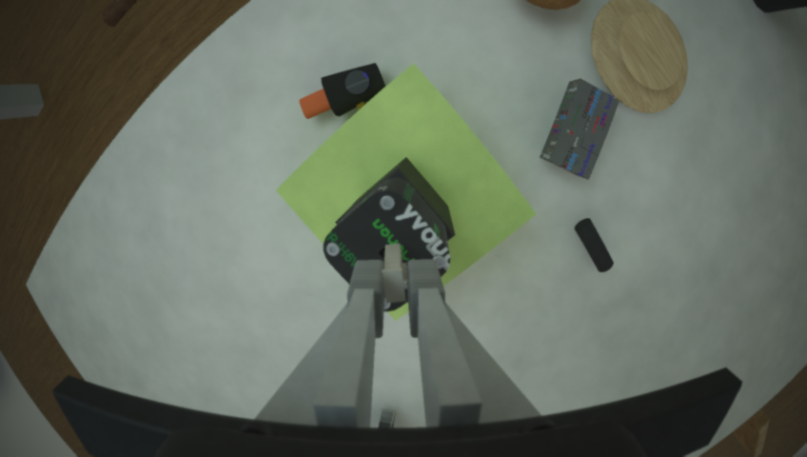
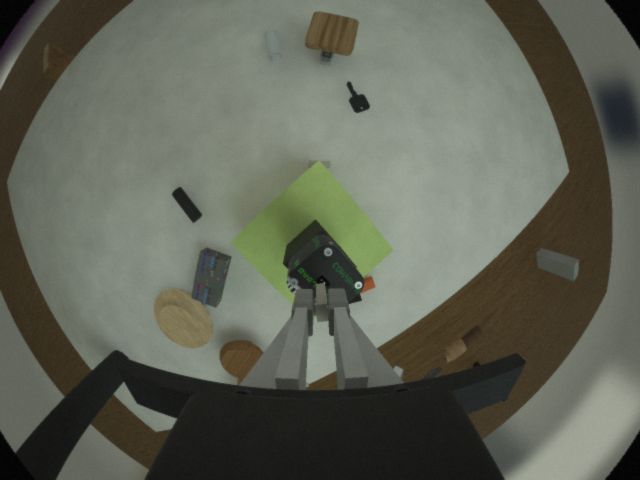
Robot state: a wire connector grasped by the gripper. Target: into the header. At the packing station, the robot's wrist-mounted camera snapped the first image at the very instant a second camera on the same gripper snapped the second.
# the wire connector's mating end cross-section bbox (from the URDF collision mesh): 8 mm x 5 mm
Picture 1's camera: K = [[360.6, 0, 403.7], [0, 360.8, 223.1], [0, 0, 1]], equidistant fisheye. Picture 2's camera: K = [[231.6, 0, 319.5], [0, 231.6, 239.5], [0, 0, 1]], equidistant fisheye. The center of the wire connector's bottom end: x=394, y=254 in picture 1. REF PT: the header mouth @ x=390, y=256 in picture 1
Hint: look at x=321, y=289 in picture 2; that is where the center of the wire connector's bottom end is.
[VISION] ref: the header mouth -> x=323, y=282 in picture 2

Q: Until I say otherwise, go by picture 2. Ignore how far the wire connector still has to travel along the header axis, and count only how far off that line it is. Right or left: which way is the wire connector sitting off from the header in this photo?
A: left
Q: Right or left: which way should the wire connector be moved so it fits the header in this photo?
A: right
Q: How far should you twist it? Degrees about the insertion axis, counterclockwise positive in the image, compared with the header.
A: +34
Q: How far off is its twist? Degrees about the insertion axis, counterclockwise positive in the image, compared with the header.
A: -34
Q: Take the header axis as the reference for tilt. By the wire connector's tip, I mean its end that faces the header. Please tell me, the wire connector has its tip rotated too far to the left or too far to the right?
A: Too far to the right.
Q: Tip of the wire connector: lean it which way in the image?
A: Left
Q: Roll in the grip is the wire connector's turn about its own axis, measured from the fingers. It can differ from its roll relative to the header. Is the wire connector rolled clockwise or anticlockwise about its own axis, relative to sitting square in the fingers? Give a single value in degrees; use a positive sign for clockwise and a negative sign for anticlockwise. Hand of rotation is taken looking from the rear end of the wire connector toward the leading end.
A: -7
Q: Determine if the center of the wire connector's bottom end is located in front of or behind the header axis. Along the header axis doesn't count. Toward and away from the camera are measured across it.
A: Behind
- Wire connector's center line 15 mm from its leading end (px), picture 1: x=394, y=271
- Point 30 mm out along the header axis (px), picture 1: x=380, y=293
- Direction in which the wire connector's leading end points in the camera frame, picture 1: [-0.02, -0.25, 0.97]
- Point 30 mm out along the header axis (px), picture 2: x=330, y=305
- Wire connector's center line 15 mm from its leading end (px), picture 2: x=321, y=301
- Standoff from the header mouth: 4.9 mm
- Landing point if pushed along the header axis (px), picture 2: x=320, y=286
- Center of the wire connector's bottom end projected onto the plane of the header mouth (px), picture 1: x=395, y=250
